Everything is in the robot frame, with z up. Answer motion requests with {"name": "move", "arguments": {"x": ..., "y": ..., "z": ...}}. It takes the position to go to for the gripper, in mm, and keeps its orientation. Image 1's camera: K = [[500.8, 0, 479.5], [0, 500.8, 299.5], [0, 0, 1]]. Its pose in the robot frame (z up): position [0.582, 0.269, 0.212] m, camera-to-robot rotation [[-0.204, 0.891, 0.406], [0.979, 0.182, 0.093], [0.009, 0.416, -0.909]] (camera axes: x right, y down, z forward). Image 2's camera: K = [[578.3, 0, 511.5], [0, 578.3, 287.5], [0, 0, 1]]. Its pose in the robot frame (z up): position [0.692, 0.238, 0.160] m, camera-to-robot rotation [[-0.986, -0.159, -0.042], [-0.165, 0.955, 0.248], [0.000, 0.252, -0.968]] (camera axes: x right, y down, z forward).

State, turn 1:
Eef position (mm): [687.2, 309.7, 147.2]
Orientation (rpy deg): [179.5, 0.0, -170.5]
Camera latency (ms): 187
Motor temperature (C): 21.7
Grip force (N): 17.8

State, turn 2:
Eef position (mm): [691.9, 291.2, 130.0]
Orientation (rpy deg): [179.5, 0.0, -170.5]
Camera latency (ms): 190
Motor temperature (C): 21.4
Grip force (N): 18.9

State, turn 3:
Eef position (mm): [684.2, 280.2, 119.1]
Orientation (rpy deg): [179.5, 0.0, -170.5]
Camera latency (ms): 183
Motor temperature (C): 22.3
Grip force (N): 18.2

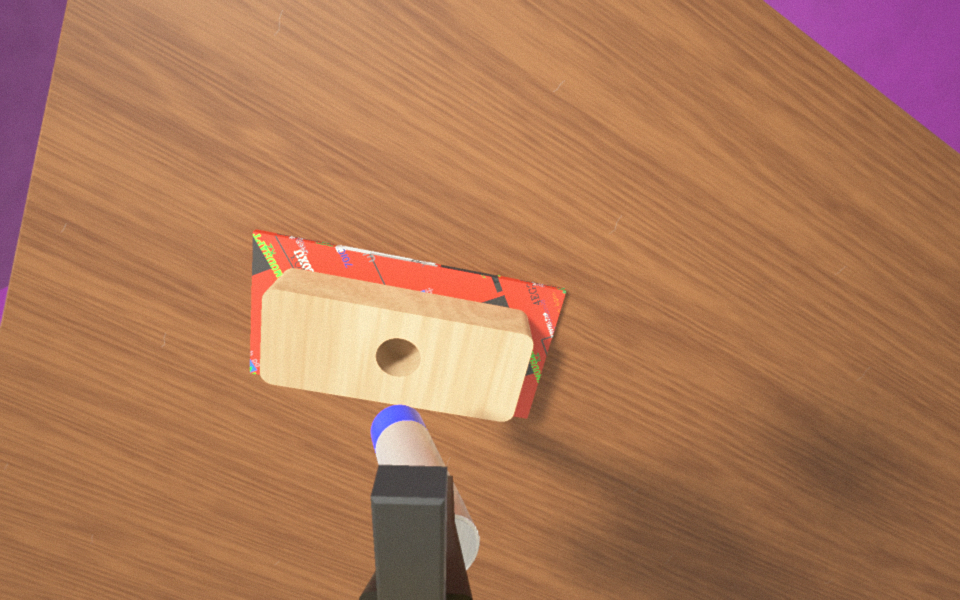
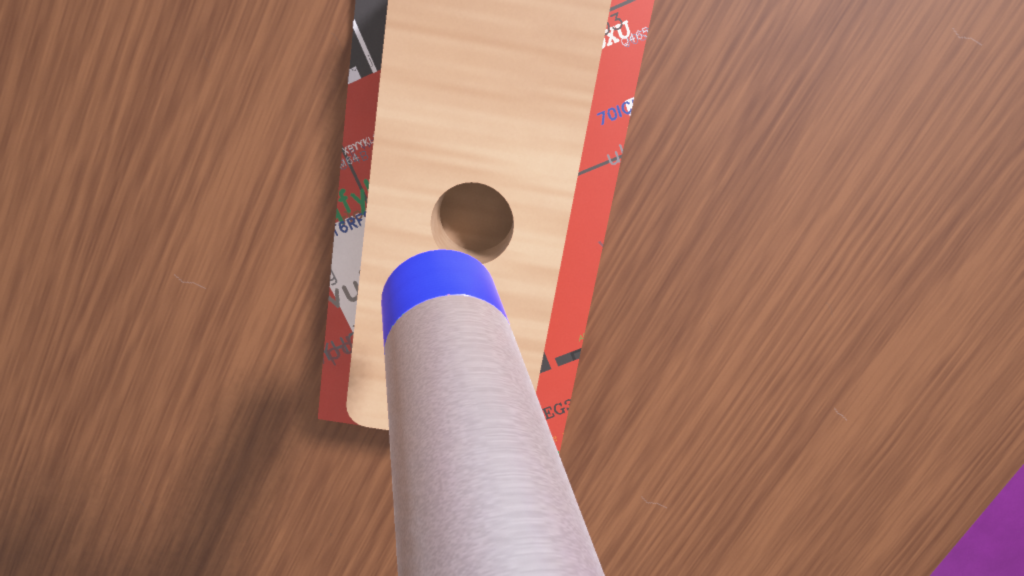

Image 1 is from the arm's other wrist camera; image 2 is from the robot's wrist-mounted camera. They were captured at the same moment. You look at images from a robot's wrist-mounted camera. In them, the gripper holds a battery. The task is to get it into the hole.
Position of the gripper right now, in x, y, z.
[684.2, 280.2, 119.1]
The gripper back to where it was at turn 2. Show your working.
Now at [684.2, 280.2, 119.1]
Move by [7.7, 11.0, 10.9]
x: 684.2 + 7.7 = 691.9
y: 280.2 + 11.0 = 291.2
z: 119.1 + 10.9 = 130.0
Answer: {"name": "move", "arguments": {"x": 691.9, "y": 291.2, "z": 130.0}}
